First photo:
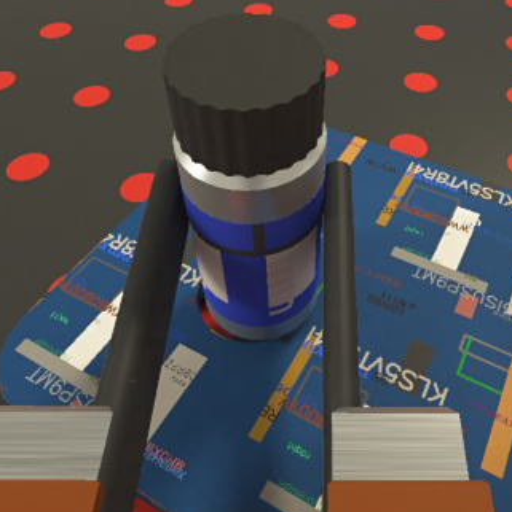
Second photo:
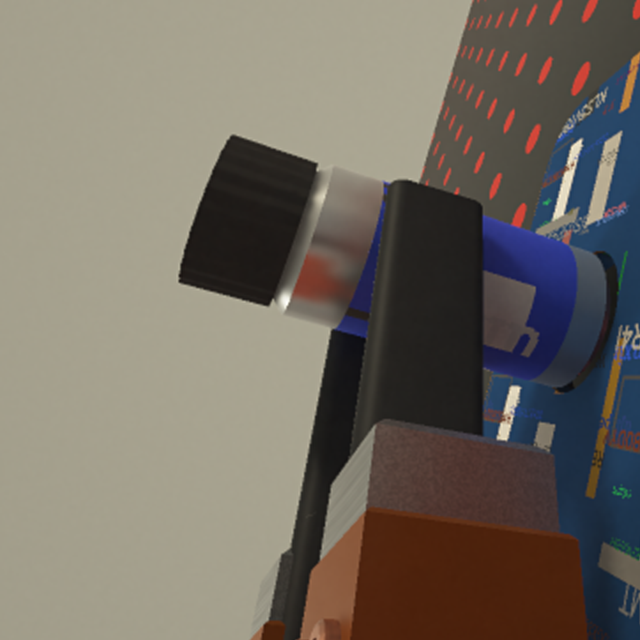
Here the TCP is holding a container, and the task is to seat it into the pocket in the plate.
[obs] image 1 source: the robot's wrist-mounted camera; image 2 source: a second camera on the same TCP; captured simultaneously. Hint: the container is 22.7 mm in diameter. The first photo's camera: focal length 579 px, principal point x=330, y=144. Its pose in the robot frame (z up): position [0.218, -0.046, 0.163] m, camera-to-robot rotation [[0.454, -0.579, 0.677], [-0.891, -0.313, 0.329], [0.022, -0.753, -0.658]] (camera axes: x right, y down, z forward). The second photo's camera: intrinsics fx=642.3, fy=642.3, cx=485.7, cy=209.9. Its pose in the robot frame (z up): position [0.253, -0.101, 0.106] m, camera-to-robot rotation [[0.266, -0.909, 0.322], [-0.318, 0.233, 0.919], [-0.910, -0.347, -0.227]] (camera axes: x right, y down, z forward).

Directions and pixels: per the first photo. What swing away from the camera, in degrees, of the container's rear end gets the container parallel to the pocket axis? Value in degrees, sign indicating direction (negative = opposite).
4
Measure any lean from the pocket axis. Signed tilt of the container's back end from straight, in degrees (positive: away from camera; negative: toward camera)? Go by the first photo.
-4°
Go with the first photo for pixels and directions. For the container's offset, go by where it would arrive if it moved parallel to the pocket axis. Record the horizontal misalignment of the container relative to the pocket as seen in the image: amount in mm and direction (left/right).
1.1 mm right
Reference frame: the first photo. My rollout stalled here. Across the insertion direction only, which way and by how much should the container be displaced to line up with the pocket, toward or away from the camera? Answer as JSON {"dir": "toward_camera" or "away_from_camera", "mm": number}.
{"dir": "away_from_camera", "mm": 1.6}
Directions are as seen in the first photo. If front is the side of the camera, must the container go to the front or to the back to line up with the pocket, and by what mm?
To the back, 1.6 mm.
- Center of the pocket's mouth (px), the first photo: x=256, y=288
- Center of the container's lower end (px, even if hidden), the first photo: x=262, y=292
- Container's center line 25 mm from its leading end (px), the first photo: x=257, y=217
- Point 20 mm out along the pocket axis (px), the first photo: x=250, y=225
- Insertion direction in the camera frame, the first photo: [-0.02, 0.75, 0.66]
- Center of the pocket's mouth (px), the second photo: x=578, y=319
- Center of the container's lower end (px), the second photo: x=578, y=320
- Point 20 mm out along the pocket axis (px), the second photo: x=469, y=281
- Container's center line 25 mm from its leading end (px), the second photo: x=438, y=278
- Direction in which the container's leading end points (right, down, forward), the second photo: [0.91, 0.31, 0.29]
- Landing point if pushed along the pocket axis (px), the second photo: x=582, y=322
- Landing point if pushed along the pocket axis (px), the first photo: x=262, y=294
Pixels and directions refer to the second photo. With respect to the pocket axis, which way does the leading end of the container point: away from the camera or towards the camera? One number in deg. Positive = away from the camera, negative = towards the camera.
3
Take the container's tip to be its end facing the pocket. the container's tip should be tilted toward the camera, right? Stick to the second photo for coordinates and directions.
yes
